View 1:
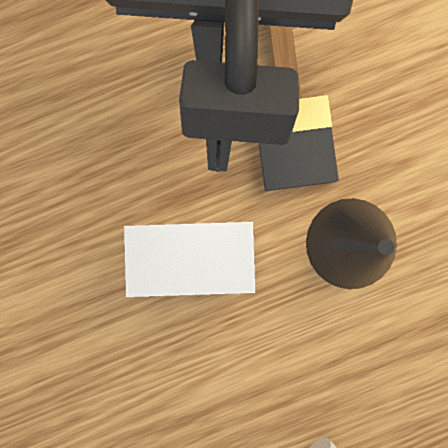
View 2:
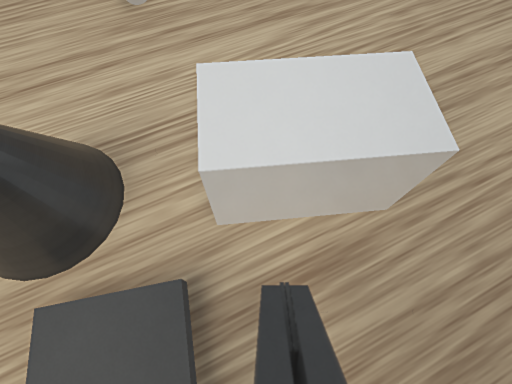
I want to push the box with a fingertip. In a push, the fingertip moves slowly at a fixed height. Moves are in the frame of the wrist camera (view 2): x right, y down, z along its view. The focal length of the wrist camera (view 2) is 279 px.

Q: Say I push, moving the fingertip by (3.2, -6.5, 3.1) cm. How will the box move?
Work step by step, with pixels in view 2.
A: The push goes from (282, 298) to (351, 116).
In view 2, it goes mostly up.
The center of mass is at (304, 146). Projected to the push's height, it's at (312, 123).
The push's line passes right of the center of mass.
Pushing up, right of the center of mass, turns it counterclockwise.
Answer: It slides, and turns counterclockwise by about 25° (seen from above).
